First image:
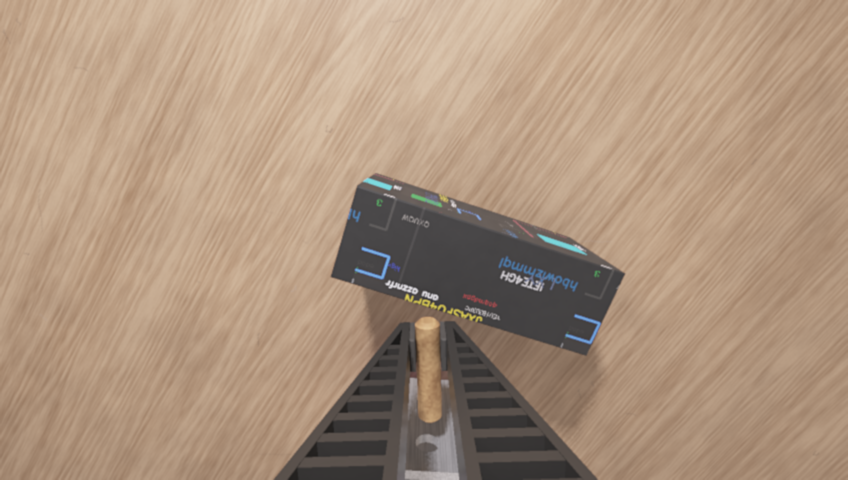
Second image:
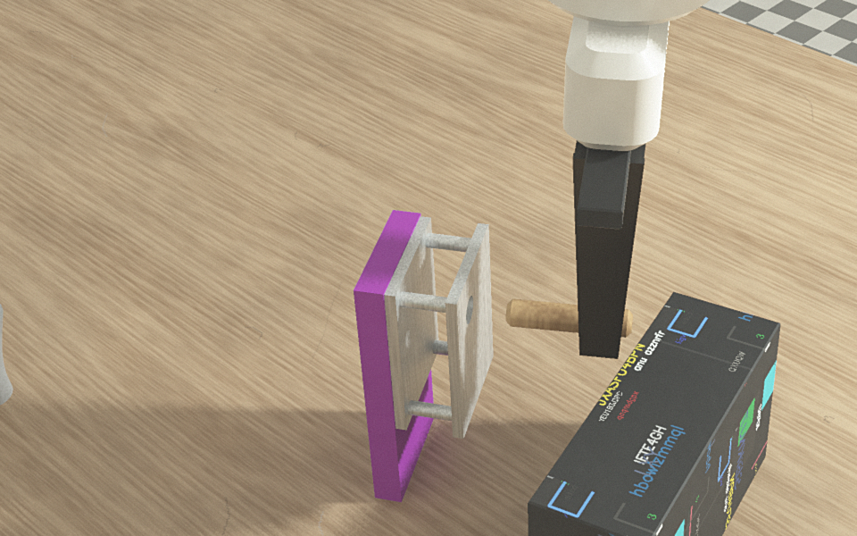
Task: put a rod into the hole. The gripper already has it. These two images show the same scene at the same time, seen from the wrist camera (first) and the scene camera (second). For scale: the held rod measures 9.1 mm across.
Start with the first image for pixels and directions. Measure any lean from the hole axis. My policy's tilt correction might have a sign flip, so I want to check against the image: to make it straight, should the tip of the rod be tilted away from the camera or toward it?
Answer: The tip should be tilted away from the camera.

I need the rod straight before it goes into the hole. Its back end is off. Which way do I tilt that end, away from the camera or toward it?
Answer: Toward the camera.

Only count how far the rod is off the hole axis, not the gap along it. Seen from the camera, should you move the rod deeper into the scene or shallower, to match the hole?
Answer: Deeper

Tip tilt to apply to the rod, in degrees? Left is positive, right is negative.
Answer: +6°

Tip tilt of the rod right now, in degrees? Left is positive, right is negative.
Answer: -6°

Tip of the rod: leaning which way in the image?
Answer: Right
